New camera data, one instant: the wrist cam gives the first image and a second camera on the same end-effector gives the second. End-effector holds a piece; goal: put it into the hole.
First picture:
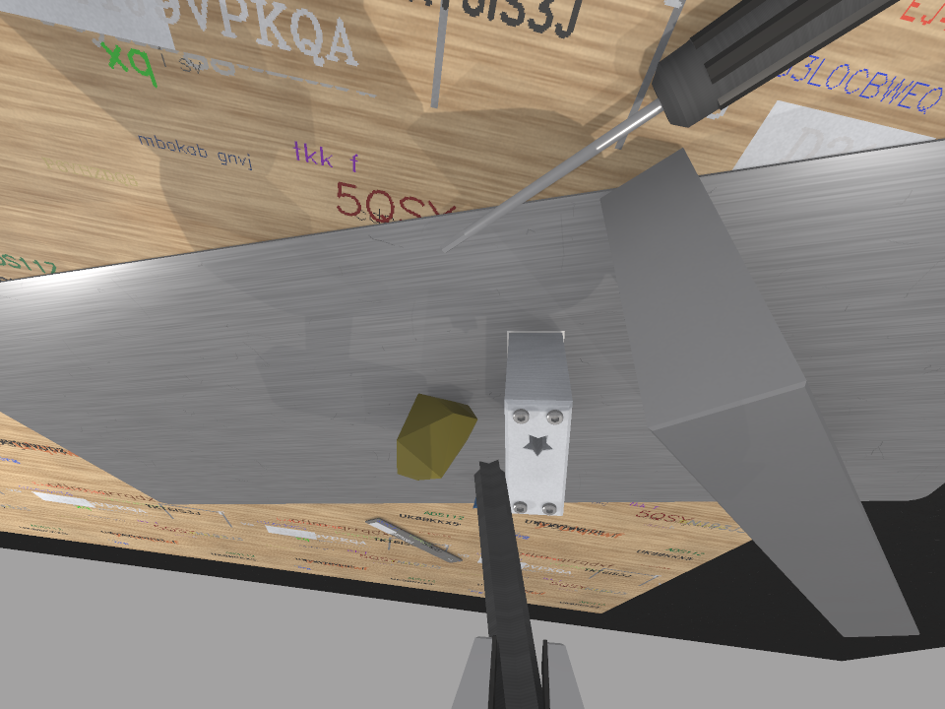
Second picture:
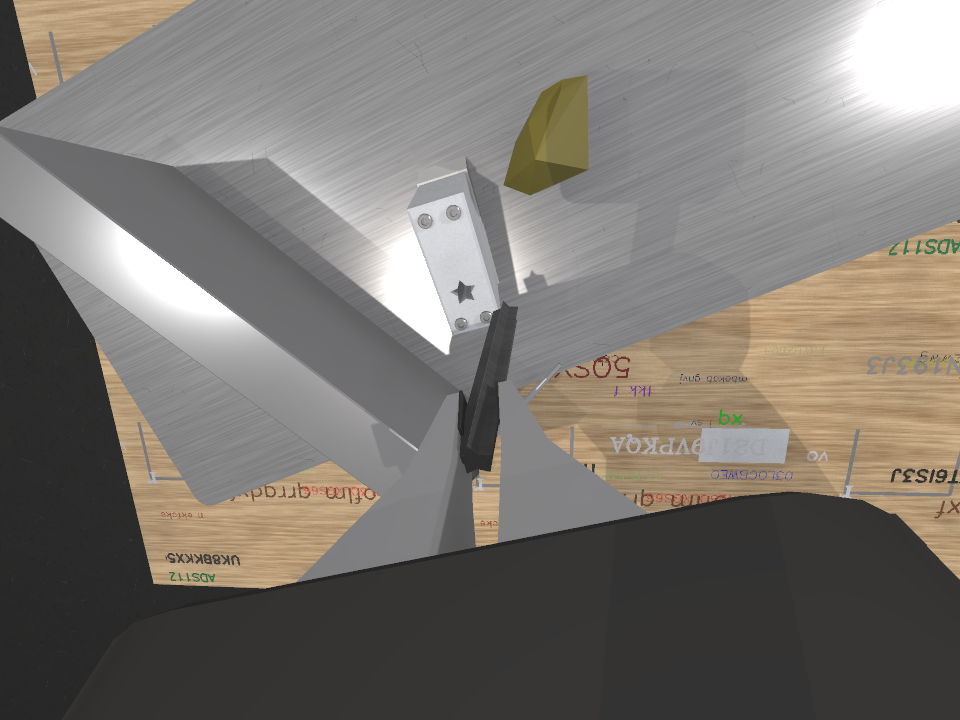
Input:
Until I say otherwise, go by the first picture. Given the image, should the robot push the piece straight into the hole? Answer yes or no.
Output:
No. Tilt the piece's back end 10 degrees left, pivoting on its tip. Move the piece 16 mm right and 5 mm to the far side. Then push it straight in.
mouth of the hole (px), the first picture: (537, 445)
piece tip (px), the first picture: (489, 469)
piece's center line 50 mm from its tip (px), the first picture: (512, 643)
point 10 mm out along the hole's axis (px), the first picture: (538, 466)
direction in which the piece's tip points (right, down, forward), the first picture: [-0.07, -0.52, 0.85]
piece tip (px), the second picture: (506, 312)
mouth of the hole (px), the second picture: (463, 292)
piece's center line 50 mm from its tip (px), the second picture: (488, 394)
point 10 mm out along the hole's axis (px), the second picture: (463, 302)
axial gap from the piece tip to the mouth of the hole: 17 mm
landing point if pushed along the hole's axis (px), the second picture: (503, 293)
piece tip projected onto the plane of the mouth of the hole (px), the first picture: (492, 432)
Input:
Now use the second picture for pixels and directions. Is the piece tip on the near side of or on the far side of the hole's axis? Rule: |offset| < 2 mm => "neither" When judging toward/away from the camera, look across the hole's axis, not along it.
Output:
neither
